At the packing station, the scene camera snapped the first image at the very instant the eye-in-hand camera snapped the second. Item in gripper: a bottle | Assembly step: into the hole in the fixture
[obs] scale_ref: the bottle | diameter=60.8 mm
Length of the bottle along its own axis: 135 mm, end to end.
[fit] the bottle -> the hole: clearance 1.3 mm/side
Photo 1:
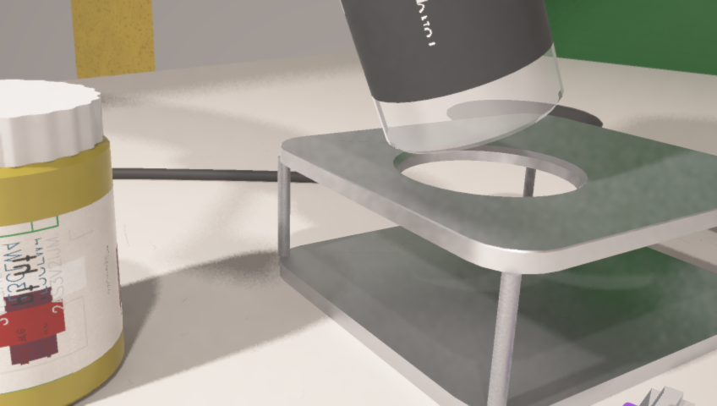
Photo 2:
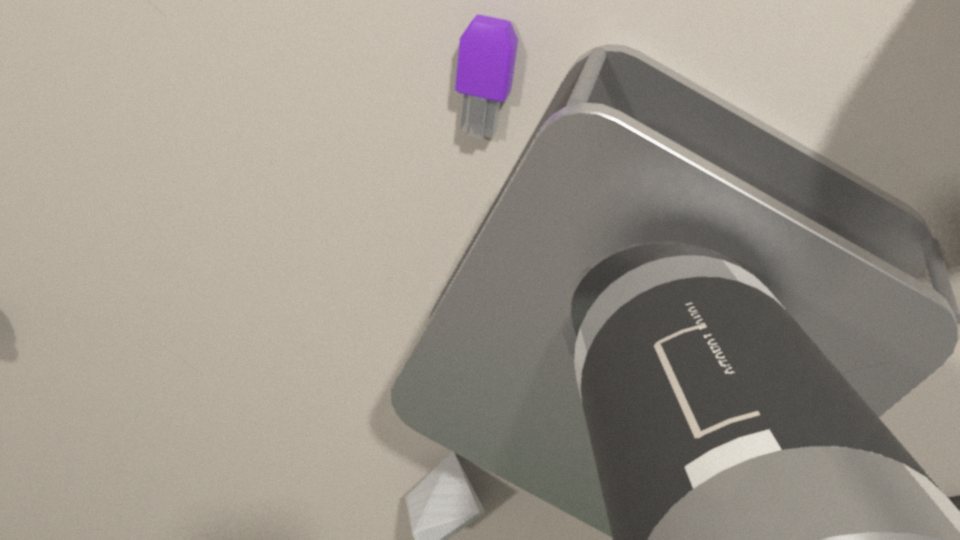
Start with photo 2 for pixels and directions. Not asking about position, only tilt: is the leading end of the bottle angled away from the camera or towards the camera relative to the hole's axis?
away
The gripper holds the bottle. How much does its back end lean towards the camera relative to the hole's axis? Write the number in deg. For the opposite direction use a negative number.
+15
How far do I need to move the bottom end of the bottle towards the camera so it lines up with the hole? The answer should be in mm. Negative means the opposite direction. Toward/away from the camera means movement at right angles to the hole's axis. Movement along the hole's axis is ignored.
-8.4
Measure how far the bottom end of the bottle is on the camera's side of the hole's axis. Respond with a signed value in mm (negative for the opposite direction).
+8.4
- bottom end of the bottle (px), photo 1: [473, 116]
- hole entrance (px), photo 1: [488, 167]
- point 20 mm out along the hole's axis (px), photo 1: [493, 111]
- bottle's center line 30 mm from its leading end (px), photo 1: [449, 31]
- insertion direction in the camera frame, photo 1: [-0.04, 0.95, 0.31]
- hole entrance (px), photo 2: [668, 333]
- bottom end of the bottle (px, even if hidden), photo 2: [679, 352]
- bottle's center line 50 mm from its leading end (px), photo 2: [726, 447]
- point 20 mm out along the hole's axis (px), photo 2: [662, 374]
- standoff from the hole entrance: 18.9 mm
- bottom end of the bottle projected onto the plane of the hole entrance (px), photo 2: [684, 313]
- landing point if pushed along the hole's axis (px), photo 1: [468, 170]
